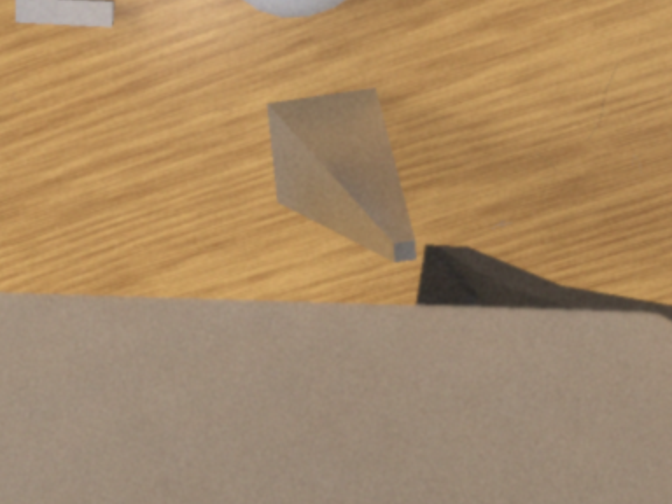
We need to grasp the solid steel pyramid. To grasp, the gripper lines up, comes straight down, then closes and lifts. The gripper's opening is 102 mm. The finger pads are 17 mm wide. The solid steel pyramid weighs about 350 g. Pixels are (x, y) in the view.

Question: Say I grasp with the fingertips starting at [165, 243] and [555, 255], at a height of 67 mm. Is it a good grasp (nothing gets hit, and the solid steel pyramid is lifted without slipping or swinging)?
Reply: Yes
